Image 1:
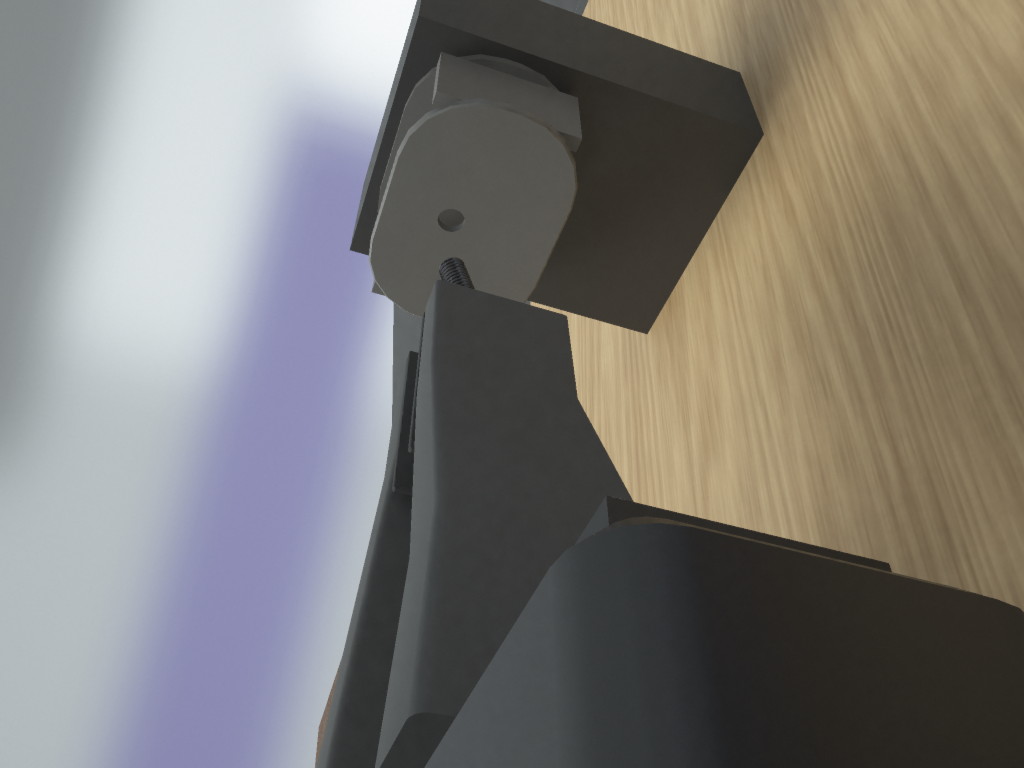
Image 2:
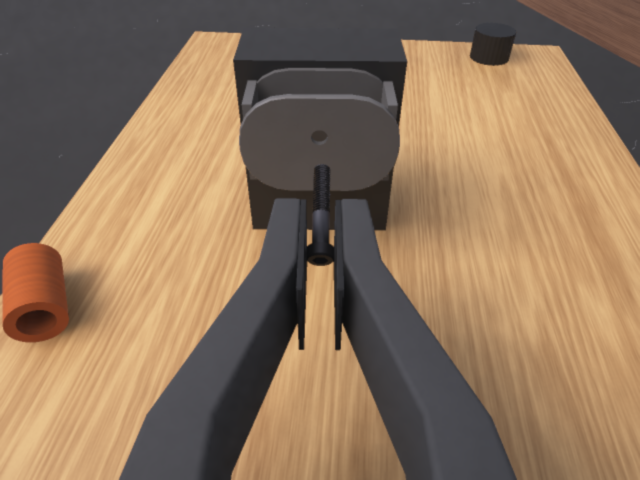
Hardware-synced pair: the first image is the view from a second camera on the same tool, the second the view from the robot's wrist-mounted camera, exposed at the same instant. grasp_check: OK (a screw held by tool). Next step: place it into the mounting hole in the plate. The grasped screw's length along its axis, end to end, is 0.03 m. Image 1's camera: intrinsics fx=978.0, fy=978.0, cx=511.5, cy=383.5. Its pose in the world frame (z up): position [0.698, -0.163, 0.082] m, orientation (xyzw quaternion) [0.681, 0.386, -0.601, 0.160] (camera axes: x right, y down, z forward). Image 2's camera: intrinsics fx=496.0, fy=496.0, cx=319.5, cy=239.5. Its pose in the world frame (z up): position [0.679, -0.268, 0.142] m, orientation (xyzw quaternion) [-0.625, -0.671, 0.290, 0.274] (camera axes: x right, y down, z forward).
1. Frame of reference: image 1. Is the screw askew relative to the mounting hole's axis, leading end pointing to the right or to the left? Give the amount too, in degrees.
18.3° left
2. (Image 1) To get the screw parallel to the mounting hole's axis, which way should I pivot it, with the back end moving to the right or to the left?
left
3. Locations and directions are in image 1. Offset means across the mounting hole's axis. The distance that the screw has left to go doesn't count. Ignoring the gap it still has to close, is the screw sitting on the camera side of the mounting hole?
Yes
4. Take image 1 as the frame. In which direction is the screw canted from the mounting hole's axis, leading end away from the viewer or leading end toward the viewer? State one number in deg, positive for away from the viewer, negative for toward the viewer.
-5.1
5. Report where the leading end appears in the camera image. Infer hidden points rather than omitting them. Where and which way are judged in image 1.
[451, 266]
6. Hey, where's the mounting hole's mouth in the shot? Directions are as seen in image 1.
[451, 220]
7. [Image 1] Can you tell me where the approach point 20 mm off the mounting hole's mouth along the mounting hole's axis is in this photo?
[446, 281]
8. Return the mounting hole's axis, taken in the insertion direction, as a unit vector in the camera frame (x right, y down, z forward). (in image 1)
[0.00, -0.68, 0.74]
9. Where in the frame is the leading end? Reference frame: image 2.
[322, 168]
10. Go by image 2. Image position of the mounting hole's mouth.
[319, 137]
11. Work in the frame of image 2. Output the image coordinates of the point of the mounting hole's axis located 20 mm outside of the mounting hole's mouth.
[318, 174]
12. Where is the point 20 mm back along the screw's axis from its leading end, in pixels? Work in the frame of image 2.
[320, 227]
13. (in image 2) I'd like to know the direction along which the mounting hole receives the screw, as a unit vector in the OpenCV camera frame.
[0.01, -0.68, 0.73]
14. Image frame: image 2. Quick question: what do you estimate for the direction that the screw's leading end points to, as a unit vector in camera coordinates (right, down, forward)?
[0.02, -0.88, 0.47]
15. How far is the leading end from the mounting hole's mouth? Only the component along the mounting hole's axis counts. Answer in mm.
16.5 mm
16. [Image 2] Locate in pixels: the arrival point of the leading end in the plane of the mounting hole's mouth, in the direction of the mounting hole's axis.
[322, 139]
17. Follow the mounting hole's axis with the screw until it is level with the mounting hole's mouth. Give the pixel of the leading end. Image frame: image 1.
[455, 217]
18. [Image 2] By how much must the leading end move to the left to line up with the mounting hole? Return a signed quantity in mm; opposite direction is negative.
0.9
